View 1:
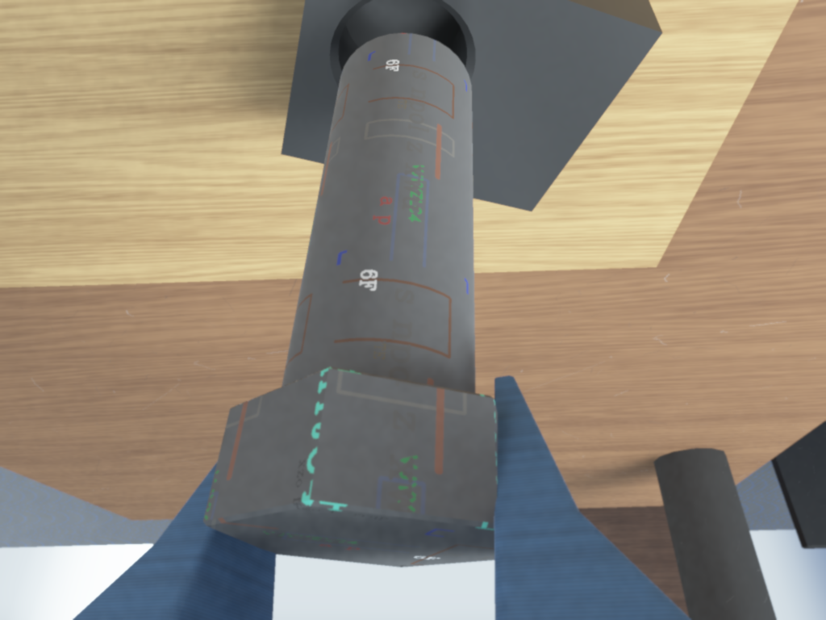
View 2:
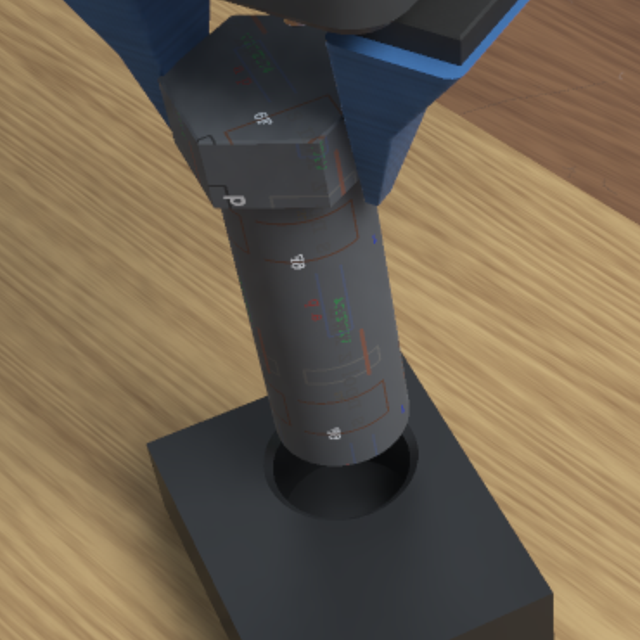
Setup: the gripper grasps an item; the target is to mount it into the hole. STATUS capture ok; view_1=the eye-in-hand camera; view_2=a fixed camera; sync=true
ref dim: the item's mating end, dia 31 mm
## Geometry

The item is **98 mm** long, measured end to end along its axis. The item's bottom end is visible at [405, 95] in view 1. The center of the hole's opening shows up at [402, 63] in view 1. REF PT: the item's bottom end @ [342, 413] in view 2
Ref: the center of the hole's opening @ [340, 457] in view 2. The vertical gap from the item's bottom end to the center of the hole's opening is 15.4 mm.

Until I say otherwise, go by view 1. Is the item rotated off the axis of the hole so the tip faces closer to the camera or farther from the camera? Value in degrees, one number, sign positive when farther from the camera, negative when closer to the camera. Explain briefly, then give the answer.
Tip at [405, 95]
50 mm back along its center line: [390, 267]
If it were straight, that would be at [404, 267]
The difference has a component of 0.5 px farther from the camera
At about 3.23 px/mm, that's 0.5 / 3.23 = 0.2 mm
Its back end leans asin(0.2 / 50) = 0° that way
Answer: 0
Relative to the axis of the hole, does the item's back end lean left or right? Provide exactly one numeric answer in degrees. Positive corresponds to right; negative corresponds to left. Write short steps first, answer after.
Tip at [405, 95]
50 mm back along its center line: [390, 267]
If it were straight, that would be at [404, 267]
The difference has a component of 14.1 px left
At about 5.37 px/mm, that's 14.1 / 5.37 = 2.6 mm
Its back end leans asin(2.6 / 50) = 3° that way, so its tip points right
Answer: -3
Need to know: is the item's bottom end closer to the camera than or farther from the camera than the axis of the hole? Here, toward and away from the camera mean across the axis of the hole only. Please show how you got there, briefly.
View 1: tip at [405, 95], hole at [402, 63]
View 2: tip at [342, 413], hole at [340, 457]
Let g be the gap along the axis, d the offset away from view 1's camera, and s the offset to the right in view 1
s ≈ 0.7 mm
In view 1 it looks 7.0 mm out along the axis: 0.56 g + 0.83 d = 7.0
In view 2 it looks 9.8 mm out along the axis: 0.62 g - 0.43 d - 0.66 s = 9.8
Solving: g = 15.3 mm, d = -1.9 mm
Answer: Closer
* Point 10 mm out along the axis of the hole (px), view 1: [402, 88]
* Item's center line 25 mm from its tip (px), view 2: [327, 339]
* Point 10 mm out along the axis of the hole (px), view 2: [336, 431]
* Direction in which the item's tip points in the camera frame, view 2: [0.05, 0.66, 0.75]
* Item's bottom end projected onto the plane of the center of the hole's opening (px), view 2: [348, 454]
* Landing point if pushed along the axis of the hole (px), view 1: [405, 56]
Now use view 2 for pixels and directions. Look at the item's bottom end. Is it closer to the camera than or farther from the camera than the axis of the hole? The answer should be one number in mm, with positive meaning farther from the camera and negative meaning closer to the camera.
+0.4
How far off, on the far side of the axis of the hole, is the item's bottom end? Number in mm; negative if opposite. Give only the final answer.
+0.4
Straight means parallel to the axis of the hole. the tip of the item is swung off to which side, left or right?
right
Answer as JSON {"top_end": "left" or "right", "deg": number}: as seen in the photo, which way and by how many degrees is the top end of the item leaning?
{"top_end": "left", "deg": 2}
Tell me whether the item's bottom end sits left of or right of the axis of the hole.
Right
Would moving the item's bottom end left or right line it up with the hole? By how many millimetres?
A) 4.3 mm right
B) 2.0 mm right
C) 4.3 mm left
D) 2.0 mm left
D
